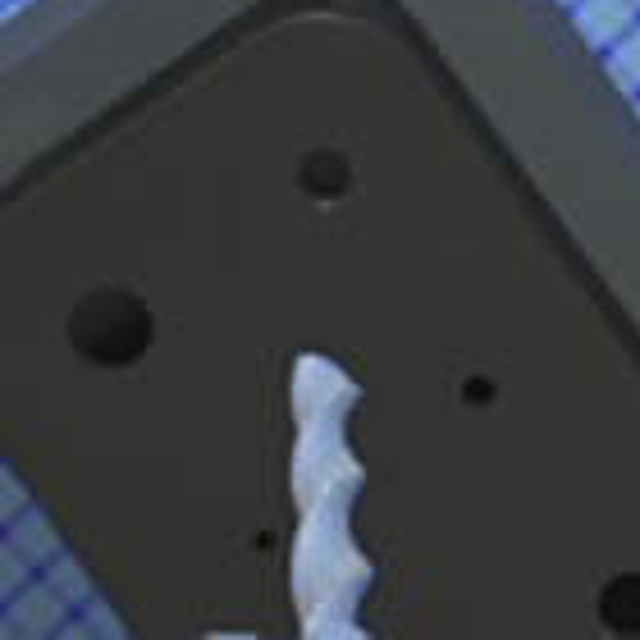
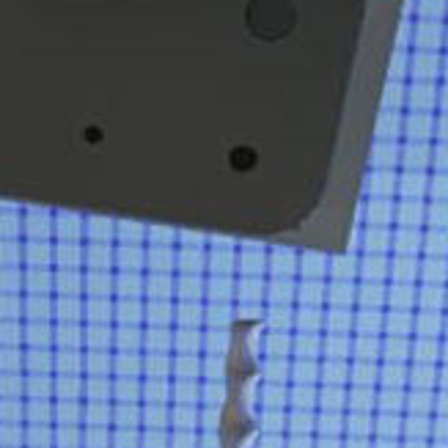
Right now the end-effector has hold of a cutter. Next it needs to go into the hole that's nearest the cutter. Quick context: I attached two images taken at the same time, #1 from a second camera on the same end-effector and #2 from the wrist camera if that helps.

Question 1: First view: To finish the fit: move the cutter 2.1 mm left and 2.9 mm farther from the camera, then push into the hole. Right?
No. Swing the cutter's rear end 3° left, pivoting on its leading end. Then make that move, and push it straight in.
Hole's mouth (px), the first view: (324, 178)
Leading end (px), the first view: (325, 378)
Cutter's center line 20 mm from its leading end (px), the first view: (329, 496)
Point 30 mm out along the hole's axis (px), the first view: (313, 276)
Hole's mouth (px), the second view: (242, 159)
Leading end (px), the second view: (246, 325)
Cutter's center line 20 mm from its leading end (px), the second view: (240, 398)
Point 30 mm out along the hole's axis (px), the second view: (243, 222)
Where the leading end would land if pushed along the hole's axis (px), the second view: (243, 175)
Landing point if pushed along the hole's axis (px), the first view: (345, 155)
